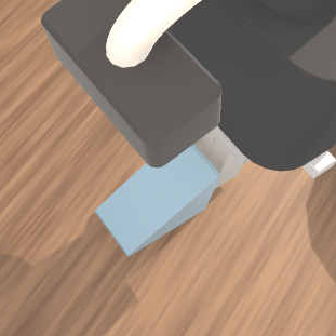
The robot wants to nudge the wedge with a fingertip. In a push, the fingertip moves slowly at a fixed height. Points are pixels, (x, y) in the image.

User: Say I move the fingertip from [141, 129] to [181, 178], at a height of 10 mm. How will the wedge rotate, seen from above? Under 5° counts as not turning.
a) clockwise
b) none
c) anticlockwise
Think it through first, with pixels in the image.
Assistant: In the image, it goes mostly down.
The center of mass is at [164, 193].
The push's line passes right of the center of mass.
Pushing down, right of the center of mass, turns it clockwise.
Answer: a
